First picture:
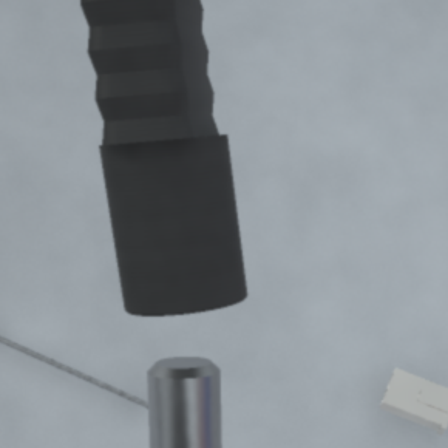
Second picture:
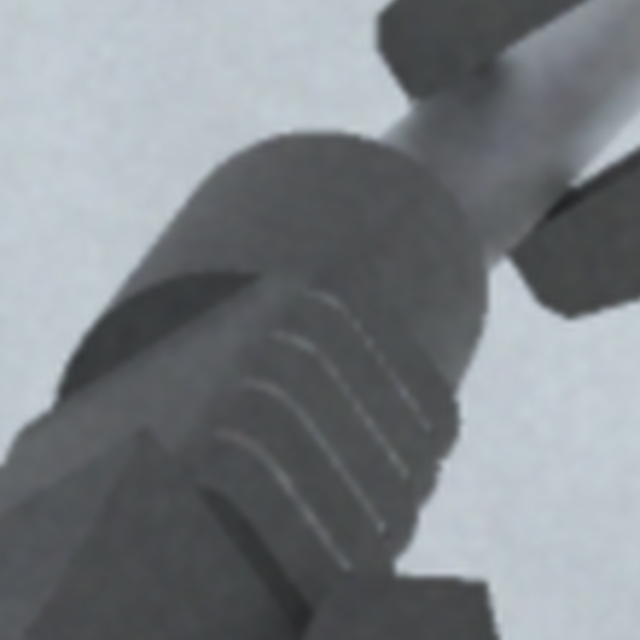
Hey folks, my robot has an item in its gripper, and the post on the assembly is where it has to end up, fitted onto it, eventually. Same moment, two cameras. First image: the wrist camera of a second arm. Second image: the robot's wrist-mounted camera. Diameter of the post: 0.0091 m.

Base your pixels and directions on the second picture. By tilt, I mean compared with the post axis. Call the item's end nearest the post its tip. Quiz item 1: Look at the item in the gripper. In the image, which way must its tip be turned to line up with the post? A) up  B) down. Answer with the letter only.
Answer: B
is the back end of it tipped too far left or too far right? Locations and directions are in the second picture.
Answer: right
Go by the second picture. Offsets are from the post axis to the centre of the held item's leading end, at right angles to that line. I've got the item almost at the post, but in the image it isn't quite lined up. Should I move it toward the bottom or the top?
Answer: bottom
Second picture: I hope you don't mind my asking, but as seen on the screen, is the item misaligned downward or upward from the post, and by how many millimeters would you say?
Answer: Upward, 2 mm
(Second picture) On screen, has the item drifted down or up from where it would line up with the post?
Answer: Up
